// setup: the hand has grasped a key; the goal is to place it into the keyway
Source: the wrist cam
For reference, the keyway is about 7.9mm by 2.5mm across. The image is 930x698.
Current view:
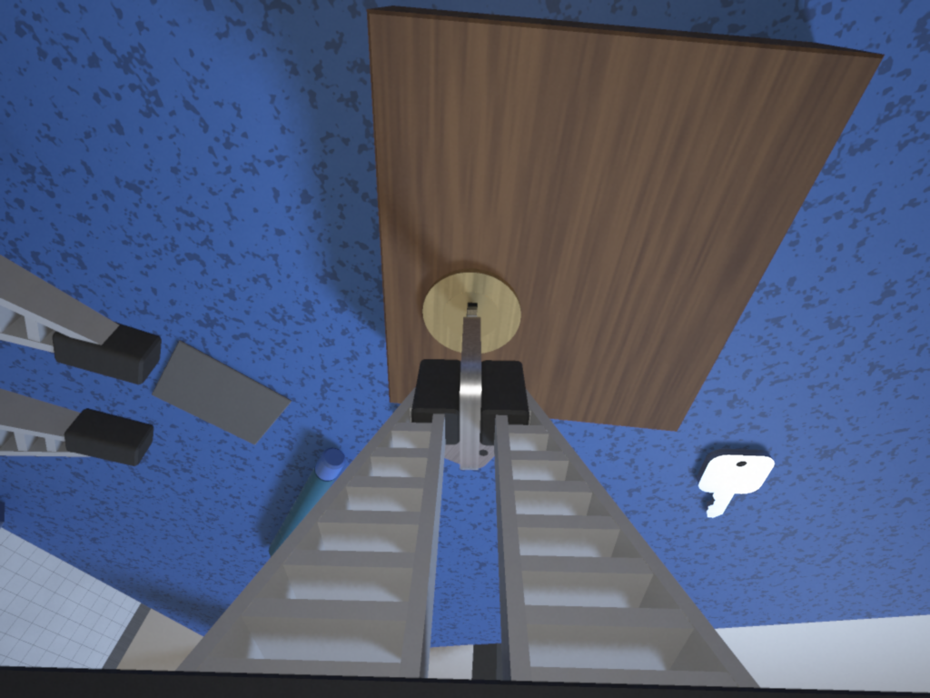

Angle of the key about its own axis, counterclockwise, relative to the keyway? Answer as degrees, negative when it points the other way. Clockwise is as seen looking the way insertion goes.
4
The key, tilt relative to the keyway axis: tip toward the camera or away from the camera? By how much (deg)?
5° away
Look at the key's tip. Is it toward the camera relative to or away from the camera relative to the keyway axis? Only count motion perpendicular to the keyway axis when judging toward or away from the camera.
toward
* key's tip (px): (472, 311)
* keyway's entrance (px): (471, 315)
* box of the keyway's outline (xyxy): [465, 301, 477, 329]
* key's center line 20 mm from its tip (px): (471, 358)
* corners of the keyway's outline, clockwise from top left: (467, 301), (477, 302), (475, 329), (465, 328)
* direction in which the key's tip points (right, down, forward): [0.02, -0.56, 0.83]
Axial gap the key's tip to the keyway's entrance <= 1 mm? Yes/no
yes
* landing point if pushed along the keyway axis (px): (472, 310)
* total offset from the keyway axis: 0.17 cm
